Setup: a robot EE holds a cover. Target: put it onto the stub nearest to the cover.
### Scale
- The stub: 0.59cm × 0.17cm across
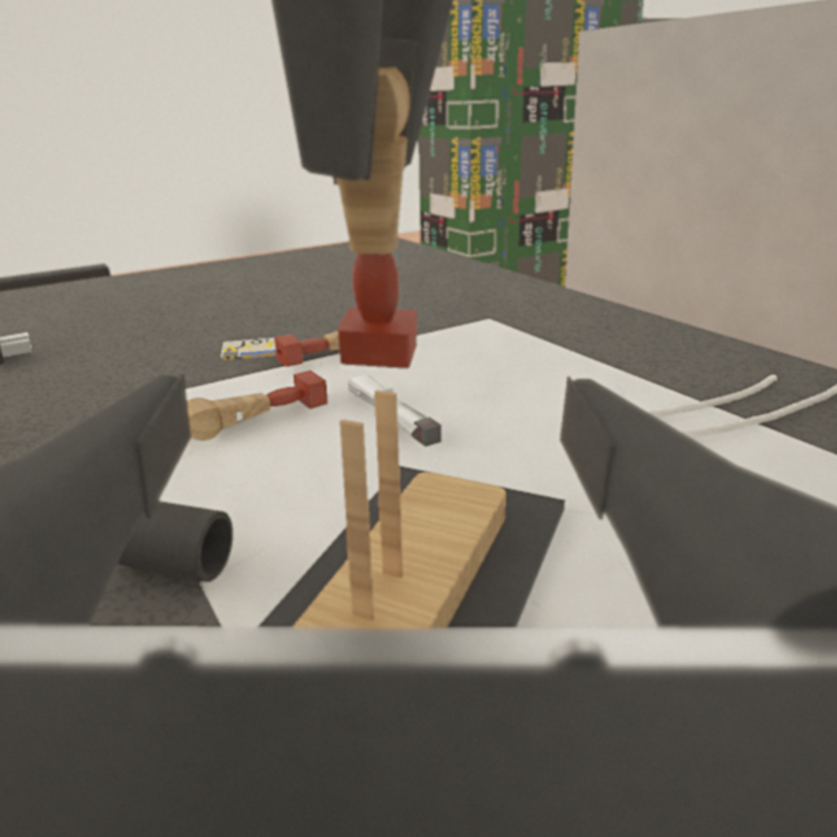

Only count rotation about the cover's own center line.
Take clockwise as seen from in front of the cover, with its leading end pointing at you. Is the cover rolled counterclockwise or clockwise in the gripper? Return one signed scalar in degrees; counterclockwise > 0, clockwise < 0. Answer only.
-14
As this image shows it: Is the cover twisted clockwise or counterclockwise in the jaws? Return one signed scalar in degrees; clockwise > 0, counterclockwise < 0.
-14
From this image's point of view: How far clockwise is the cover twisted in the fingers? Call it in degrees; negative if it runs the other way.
-14
